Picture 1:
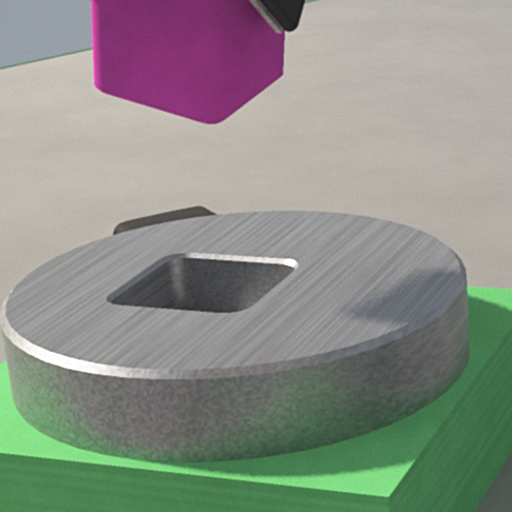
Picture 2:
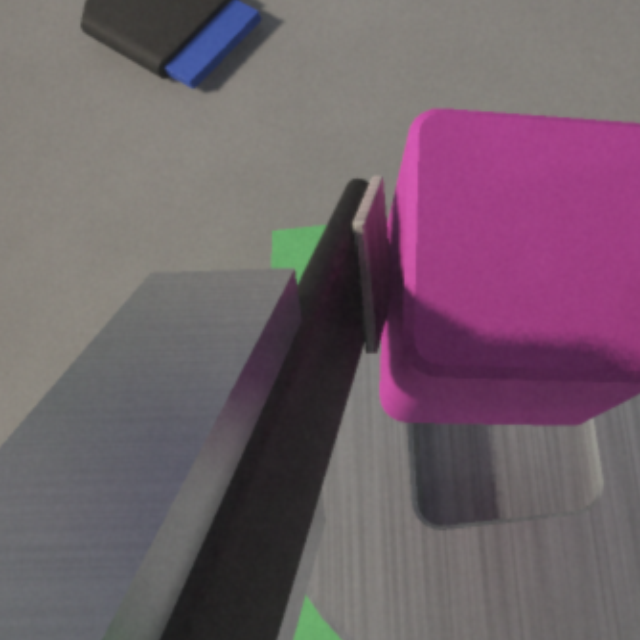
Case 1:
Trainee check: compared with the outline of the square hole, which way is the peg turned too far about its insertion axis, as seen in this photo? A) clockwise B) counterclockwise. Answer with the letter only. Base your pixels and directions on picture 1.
A
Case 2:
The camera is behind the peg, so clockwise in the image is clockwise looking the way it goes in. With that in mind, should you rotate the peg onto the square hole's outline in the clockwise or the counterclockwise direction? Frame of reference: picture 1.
Rotate it in the counterclockwise direction.
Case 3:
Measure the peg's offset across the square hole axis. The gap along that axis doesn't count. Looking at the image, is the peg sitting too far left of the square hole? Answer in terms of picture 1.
No
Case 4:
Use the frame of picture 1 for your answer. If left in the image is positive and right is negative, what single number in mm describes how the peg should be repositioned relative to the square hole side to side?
+1.9 mm
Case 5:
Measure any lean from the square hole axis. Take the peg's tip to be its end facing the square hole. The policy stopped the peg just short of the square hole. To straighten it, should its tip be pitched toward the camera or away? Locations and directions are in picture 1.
Its tip should be pitched toward the camera.
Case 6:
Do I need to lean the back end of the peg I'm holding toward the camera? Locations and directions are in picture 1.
No.
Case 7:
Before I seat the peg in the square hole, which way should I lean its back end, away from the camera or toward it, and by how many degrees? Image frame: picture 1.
Away from the camera, by 14 degrees.
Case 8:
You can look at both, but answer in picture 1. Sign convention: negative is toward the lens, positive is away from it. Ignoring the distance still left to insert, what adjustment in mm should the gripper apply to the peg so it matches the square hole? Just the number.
-3.1
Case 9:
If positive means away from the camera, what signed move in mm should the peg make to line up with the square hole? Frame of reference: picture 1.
-3.1 mm
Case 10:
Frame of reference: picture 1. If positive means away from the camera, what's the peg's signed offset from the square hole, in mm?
+3.1 mm
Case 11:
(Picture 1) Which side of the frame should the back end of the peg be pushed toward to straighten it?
Left
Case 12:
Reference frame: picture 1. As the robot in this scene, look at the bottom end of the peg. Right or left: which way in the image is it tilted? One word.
left
